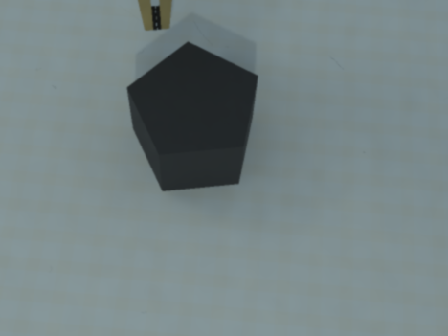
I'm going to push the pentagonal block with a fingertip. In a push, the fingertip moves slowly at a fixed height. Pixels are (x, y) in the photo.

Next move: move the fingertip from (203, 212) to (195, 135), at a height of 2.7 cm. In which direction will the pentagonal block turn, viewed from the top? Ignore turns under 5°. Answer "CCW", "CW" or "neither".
neither
